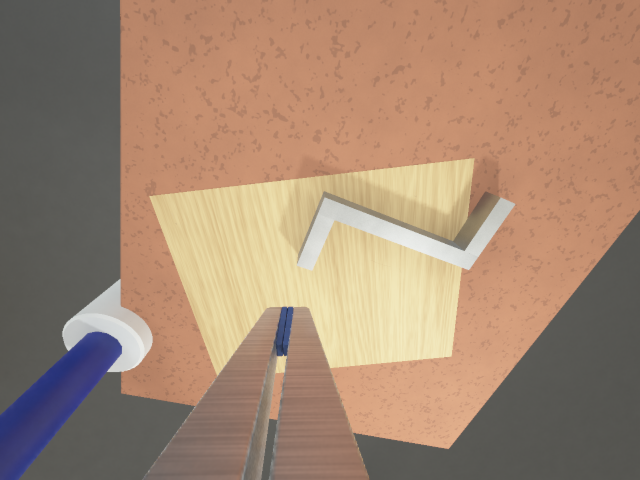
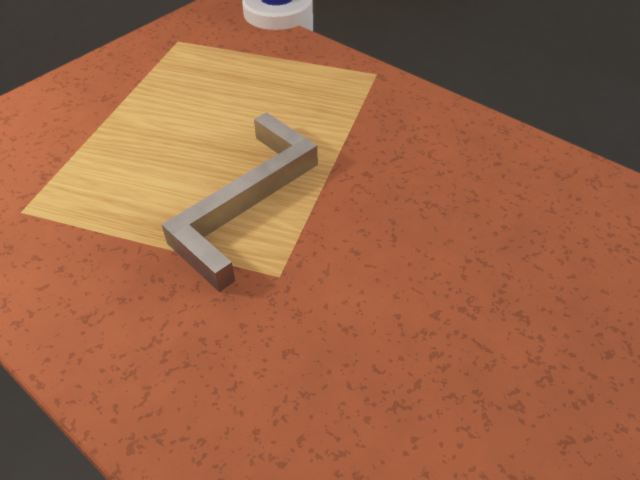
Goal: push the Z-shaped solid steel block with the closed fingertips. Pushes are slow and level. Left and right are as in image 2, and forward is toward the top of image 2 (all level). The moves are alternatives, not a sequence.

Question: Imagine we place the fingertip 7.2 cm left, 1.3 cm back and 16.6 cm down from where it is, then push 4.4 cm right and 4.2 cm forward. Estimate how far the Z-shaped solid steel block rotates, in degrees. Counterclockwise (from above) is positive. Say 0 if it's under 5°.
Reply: -8

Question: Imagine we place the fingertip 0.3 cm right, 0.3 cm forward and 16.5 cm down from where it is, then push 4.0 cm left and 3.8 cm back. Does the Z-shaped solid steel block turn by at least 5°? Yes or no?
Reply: No

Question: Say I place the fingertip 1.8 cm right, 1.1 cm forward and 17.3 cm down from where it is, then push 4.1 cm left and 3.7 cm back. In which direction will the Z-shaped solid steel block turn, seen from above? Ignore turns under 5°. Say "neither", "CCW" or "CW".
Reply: neither

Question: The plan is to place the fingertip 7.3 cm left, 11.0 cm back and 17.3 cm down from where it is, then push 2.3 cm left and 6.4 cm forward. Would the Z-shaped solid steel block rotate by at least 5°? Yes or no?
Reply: Yes

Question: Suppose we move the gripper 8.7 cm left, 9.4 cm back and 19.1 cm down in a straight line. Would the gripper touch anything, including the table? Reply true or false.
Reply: true

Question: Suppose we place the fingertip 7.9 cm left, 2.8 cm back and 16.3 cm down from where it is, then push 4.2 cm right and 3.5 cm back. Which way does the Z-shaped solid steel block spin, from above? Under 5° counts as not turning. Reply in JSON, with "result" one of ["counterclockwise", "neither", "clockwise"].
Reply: {"result": "clockwise"}

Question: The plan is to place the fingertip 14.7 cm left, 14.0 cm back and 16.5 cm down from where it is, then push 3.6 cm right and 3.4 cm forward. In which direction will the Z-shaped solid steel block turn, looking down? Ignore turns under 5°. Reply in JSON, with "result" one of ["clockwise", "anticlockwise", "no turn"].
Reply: {"result": "no turn"}

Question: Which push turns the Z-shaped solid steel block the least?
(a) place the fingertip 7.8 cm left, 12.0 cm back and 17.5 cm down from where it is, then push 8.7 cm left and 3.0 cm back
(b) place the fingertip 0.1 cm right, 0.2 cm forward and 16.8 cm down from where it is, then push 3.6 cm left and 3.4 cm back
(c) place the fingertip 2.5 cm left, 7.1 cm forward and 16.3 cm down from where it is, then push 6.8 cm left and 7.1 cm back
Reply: (b)

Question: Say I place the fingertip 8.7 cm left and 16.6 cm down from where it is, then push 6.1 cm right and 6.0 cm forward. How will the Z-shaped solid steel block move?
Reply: It slides, and turns clockwise by about 15° (seen from above).
